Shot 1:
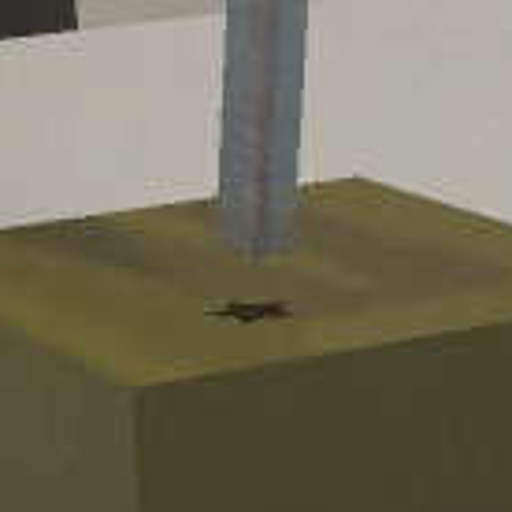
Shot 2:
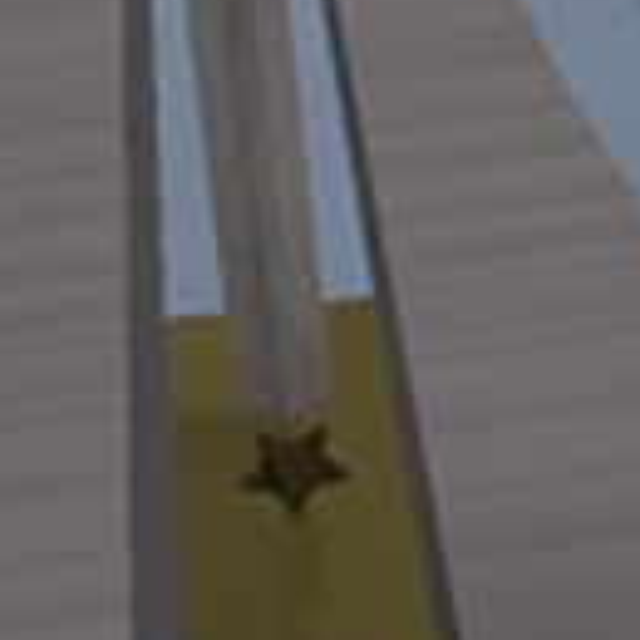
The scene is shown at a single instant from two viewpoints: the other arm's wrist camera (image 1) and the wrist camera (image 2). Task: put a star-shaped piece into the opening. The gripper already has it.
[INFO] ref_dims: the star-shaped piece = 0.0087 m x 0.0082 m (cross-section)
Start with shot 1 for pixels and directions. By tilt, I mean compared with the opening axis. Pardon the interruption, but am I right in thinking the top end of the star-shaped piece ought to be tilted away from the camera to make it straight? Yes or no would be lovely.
Yes
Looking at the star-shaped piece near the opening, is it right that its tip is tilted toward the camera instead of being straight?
No
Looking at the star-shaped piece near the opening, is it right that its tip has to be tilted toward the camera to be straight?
Yes
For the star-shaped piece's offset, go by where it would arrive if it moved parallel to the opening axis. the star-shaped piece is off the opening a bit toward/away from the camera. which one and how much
toward, 0.8 mm
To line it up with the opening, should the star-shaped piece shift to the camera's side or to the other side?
the other side
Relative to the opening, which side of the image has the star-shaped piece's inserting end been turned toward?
Left
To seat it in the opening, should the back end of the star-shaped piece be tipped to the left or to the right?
left
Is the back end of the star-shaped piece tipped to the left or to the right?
right
